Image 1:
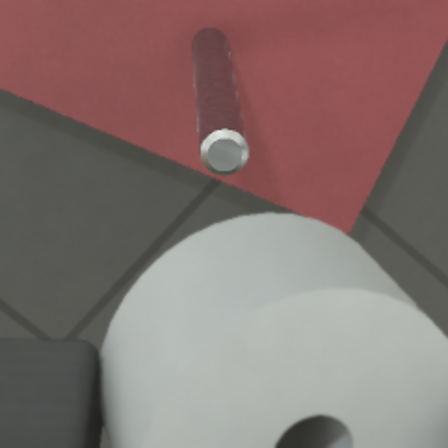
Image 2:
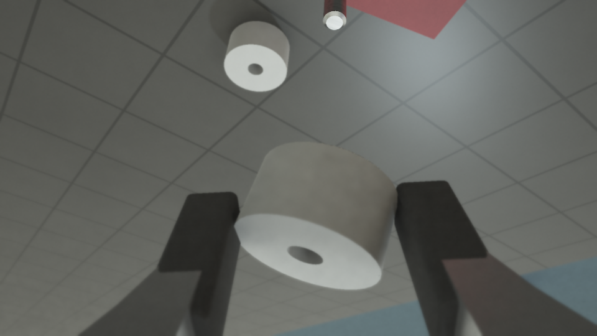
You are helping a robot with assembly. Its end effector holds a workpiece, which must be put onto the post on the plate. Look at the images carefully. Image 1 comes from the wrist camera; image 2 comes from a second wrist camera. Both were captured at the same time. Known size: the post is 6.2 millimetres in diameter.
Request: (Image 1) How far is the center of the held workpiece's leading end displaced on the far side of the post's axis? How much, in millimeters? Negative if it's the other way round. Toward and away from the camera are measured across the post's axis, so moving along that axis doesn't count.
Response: 0.6
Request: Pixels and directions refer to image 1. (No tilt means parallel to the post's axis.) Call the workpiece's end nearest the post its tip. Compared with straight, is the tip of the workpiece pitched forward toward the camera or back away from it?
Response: The tip is pitched forward toward the camera.
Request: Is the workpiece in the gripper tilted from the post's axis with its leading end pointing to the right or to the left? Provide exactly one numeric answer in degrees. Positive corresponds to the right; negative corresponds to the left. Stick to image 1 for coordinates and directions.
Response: -14
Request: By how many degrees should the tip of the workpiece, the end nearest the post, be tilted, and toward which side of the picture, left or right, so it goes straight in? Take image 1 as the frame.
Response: 14° to the right
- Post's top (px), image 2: [334, 22]
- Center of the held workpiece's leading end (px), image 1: [251, 359]
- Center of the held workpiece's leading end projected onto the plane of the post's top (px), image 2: [334, 21]
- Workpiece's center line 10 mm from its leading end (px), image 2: [313, 228]
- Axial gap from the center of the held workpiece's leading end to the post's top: 51.9 mm
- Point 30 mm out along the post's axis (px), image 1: [237, 252]
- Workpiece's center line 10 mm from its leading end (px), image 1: [288, 418]
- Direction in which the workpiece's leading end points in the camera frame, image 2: [0.31, -0.79, 0.52]
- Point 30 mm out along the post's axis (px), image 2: [331, 106]
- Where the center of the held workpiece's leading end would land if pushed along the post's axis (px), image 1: [224, 159]
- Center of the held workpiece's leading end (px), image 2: [328, 185]
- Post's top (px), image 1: [224, 154]
